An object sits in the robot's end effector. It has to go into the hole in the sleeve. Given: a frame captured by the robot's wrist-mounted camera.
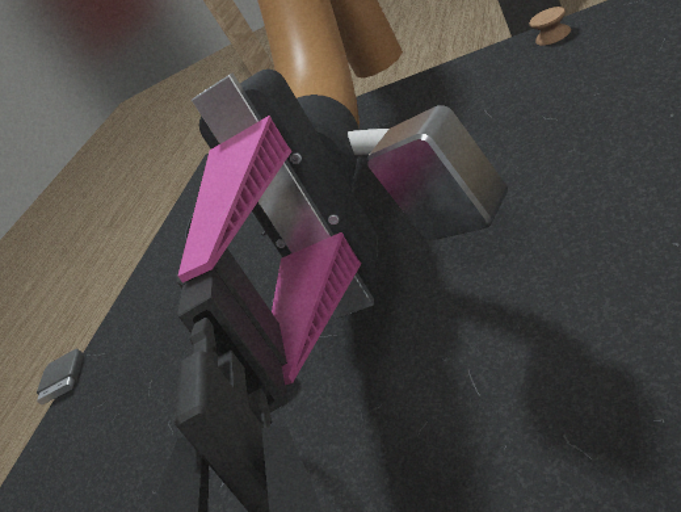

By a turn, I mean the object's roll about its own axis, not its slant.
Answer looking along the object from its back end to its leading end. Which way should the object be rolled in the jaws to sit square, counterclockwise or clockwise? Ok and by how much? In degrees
26.2° clockwise
